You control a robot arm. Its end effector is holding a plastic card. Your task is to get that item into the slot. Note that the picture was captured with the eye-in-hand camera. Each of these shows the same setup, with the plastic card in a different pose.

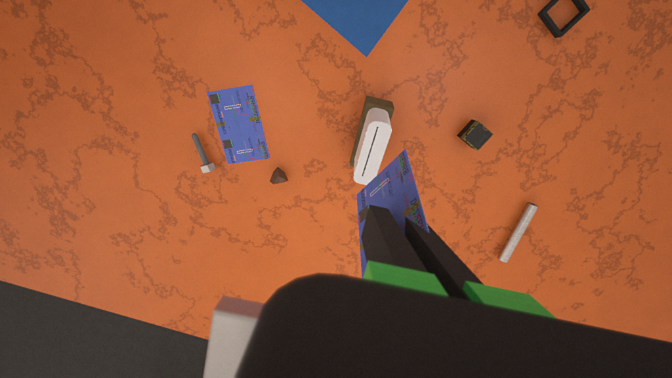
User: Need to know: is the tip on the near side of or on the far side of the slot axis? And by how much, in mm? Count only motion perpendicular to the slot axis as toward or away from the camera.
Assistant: 17.1 mm to the near side
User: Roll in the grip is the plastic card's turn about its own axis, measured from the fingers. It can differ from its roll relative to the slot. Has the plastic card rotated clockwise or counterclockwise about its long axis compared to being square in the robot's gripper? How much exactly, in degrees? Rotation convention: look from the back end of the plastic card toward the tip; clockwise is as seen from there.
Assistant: 24° clockwise
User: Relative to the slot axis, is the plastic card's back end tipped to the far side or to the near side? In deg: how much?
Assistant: 11° to the far side
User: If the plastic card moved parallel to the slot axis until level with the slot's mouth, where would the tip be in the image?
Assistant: [376, 135]
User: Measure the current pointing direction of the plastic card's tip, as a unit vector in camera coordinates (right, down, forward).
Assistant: [0.01, -0.71, 0.71]
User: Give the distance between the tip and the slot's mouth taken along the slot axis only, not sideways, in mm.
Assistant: 68.8

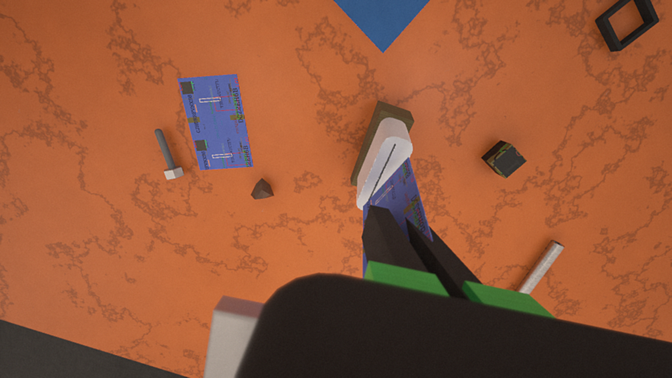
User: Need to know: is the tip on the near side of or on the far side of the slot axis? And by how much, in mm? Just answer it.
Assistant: 4.3 mm to the far side
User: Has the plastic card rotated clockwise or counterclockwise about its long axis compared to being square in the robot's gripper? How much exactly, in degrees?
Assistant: 21° clockwise
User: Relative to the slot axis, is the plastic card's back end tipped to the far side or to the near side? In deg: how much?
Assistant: 0°
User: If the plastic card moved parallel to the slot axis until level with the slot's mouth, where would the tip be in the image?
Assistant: [384, 179]
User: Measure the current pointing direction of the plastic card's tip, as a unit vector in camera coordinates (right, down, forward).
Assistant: [0.08, -0.56, 0.83]
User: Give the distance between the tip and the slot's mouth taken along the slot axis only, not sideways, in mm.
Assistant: 5.1

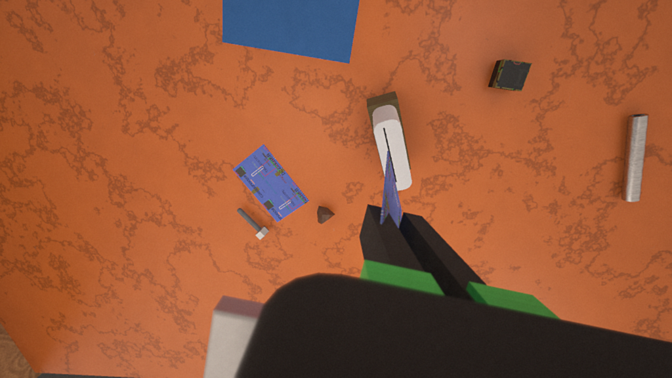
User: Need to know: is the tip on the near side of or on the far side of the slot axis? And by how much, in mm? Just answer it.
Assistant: 0.0 mm
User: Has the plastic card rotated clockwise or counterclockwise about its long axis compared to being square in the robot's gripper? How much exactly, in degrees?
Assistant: 29° counterclockwise
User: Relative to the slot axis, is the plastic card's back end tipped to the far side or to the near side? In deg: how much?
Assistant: 1° to the far side
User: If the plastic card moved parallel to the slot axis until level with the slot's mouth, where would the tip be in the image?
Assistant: [390, 156]
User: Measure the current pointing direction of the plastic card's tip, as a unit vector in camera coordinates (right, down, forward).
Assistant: [0.19, -0.59, 0.79]
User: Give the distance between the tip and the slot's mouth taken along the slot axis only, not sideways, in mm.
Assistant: 41.5
